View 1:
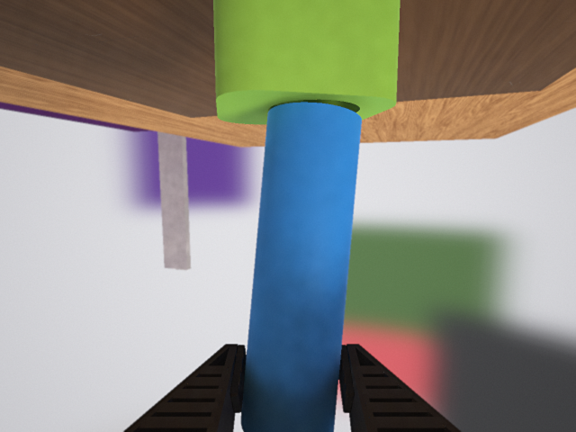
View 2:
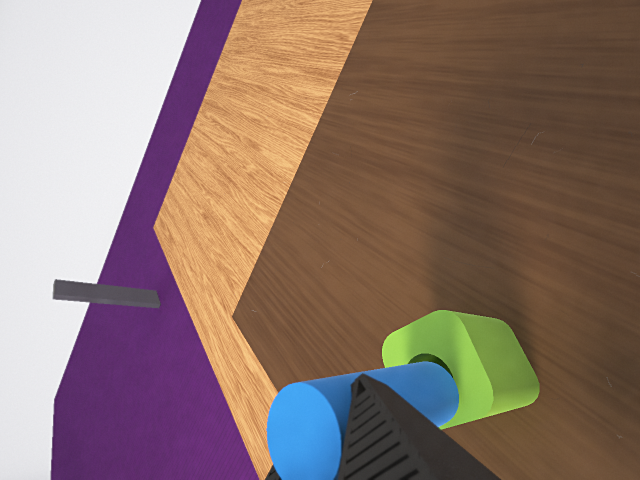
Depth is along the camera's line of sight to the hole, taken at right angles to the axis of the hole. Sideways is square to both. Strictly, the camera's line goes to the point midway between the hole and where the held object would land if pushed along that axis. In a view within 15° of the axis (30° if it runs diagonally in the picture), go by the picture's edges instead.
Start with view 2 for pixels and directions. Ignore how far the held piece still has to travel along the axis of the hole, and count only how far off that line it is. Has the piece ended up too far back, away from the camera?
No

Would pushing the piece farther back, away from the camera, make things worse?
No

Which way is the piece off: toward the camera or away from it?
Toward the camera, 1.8 mm.

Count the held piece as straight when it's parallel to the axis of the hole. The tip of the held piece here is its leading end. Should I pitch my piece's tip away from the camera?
No.

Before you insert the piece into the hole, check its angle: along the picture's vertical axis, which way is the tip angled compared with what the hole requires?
Up

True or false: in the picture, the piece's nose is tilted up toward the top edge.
True

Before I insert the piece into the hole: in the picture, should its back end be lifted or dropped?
Lifted

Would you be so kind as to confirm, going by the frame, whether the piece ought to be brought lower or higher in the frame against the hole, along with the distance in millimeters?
Higher, 3.9 mm

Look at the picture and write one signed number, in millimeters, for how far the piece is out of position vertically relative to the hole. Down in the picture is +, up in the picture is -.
+3.9 mm

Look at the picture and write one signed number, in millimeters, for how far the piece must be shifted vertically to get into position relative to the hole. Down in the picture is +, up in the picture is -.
-3.9 mm
